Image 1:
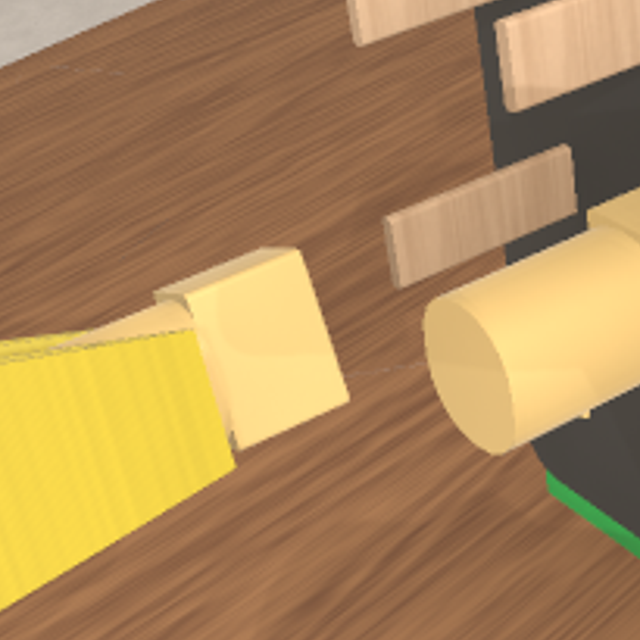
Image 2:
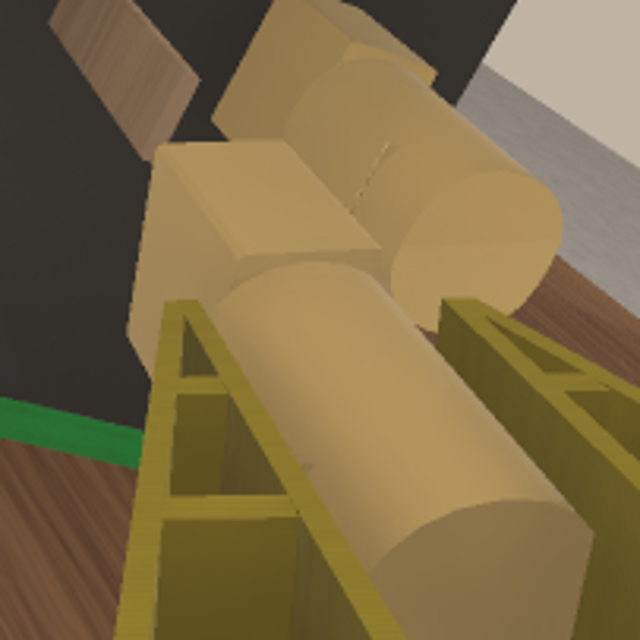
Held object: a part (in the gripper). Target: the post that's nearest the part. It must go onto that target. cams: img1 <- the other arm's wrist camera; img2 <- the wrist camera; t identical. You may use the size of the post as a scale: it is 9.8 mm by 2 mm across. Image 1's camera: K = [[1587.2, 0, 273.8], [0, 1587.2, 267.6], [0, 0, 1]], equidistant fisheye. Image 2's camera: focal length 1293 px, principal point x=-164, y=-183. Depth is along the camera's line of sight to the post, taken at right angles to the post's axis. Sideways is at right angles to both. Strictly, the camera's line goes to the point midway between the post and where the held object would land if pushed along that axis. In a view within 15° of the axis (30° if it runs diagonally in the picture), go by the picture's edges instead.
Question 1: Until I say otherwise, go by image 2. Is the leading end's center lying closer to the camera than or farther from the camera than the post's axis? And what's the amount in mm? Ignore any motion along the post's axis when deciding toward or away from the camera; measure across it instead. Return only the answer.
farther, 2 mm
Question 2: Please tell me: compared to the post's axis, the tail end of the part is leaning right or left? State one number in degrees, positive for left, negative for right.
0.0
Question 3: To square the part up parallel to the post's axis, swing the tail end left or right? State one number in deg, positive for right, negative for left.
0.0
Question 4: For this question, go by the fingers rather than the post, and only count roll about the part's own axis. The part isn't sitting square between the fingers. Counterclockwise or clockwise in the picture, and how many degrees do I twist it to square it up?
Counterclockwise, 4.1°
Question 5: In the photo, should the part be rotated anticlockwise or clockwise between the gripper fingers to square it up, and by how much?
It should be rotated 4.1° anticlockwise between the fingers.
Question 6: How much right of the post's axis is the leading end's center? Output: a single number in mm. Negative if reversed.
-4
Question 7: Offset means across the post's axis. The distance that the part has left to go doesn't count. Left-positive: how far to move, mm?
-4 mm
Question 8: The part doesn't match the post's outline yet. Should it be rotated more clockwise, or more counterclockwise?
It should be rotated more clockwise.
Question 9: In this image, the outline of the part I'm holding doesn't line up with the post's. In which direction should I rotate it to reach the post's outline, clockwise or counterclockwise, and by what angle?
Clockwise, 19.4°.
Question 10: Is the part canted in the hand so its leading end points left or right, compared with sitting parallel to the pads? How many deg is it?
left, 8.9 degrees
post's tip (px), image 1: x=391, y=253
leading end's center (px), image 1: x=306, y=322
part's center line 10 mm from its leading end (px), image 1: x=234, y=353
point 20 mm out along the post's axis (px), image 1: x=250, y=313
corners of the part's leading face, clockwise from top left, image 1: x=261, y=246, x=300, y=247, x=352, y=402, x=311, y=392
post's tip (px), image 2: x=170, y=118
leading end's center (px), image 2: x=204, y=239
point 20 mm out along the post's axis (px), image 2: x=270, y=247
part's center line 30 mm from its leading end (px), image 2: x=403, y=522
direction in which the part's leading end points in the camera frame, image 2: [-0.16, -0.30, 0.94]
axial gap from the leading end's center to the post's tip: 13 mm
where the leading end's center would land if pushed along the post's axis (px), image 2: x=146, y=157
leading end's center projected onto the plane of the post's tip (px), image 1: x=395, y=284
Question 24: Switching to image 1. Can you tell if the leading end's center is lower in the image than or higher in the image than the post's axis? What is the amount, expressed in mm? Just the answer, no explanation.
lower, 4 mm
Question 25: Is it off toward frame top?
No
